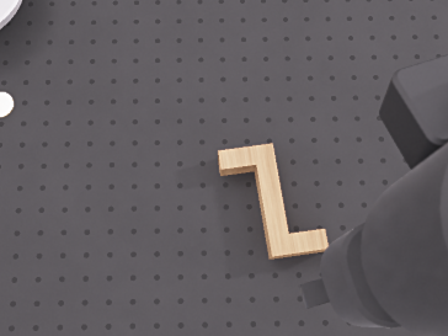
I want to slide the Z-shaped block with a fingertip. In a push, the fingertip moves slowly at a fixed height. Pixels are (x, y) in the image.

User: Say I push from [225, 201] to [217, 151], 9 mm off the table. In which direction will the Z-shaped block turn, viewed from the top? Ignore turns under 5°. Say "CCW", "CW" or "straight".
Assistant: CW

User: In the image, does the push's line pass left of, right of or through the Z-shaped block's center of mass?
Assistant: Left of it

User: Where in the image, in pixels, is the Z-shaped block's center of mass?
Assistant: [270, 201]

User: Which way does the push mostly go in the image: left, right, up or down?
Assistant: up
